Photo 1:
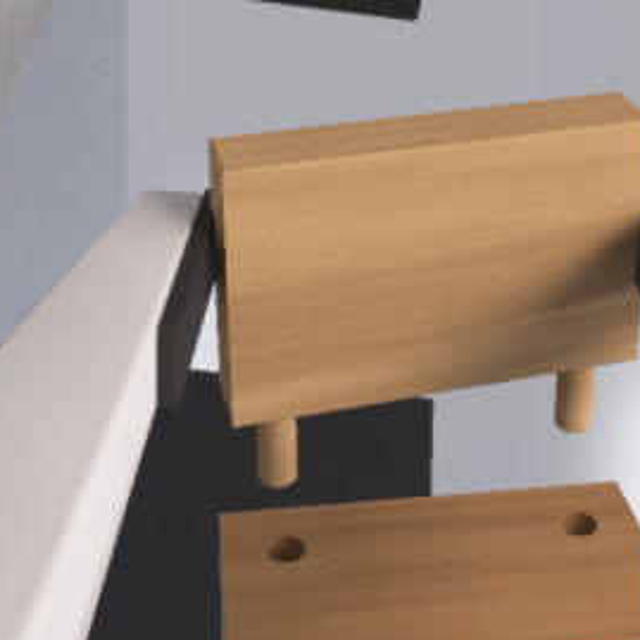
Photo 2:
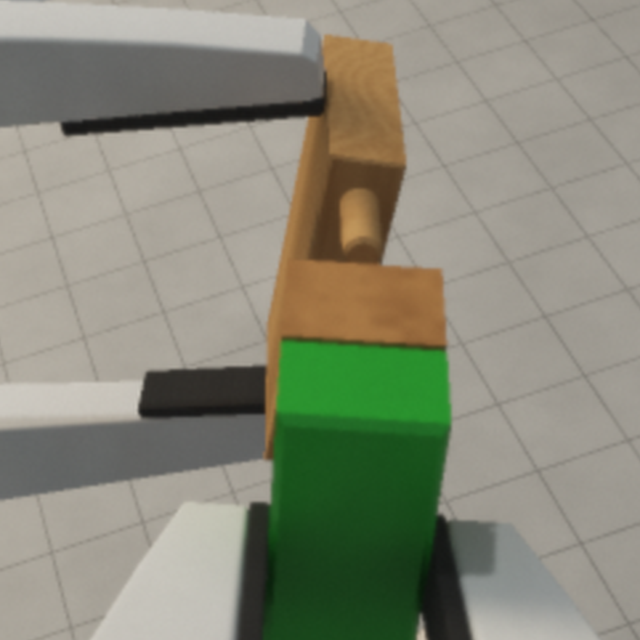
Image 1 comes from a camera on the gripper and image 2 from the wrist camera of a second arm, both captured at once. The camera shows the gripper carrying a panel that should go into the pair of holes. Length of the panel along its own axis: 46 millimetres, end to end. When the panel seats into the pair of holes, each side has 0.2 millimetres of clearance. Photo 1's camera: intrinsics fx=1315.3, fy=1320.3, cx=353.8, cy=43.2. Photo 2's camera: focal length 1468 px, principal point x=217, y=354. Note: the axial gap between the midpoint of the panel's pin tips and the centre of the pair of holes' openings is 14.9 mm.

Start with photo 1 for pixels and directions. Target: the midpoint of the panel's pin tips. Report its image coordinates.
x=429, y=451
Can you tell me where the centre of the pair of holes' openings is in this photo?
x=434, y=536
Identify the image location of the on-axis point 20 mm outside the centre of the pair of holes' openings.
x=439, y=408
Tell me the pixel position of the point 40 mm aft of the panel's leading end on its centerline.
x=434, y=175
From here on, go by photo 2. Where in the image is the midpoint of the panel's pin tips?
x=332, y=382
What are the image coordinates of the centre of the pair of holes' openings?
x=345, y=454
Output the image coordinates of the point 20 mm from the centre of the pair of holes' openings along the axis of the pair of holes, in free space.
x=347, y=349
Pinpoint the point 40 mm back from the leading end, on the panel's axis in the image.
x=325, y=214
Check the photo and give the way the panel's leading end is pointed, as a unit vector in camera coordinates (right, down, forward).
[-0.04, 0.62, -0.78]
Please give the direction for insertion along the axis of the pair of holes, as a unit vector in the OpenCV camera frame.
[-0.08, 0.64, -0.76]
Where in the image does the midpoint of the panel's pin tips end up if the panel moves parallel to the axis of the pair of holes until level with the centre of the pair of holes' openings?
x=329, y=462
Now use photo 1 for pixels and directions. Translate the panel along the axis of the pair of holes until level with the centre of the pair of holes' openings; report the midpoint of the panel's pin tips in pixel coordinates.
x=425, y=545
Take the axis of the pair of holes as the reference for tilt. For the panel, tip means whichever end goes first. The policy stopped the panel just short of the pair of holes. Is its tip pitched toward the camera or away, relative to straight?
Its tip is pitched away from the camera.
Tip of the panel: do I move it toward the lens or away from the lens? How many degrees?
Toward the lens, 2.7°
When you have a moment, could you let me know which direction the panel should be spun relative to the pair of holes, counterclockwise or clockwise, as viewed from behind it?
Clockwise
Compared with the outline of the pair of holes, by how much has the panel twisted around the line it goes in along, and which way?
Anticlockwise, 6.6°.
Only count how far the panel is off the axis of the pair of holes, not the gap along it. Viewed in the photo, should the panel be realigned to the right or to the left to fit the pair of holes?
Right
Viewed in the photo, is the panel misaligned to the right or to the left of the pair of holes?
Left
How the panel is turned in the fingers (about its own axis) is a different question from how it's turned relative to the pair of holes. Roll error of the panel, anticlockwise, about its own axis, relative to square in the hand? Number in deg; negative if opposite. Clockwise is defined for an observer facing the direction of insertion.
+16.8
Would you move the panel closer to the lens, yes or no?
No
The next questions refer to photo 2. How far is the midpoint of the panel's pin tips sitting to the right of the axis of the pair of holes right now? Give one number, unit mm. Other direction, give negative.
-1.8
